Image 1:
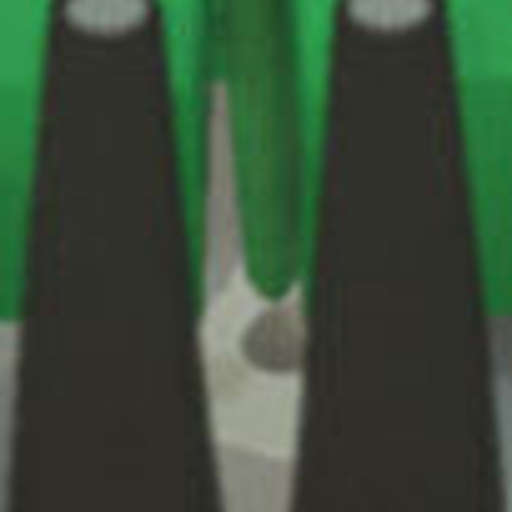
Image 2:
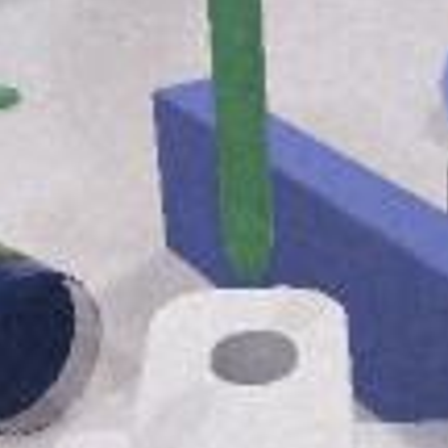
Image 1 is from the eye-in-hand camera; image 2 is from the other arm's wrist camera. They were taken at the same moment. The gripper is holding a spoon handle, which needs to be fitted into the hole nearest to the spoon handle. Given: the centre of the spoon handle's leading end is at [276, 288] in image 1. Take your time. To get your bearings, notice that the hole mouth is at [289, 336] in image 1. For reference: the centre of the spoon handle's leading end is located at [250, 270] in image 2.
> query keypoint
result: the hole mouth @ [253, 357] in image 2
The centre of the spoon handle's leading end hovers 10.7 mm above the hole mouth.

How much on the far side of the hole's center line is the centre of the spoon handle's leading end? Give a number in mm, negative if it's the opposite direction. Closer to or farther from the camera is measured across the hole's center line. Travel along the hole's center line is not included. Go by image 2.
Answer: 2.3
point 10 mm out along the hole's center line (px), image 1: [285, 280]
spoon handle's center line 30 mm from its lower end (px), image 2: [236, 27]
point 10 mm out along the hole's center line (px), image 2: [249, 285]
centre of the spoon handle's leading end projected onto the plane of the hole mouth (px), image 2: [254, 347]
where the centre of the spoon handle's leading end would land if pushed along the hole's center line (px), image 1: [281, 348]
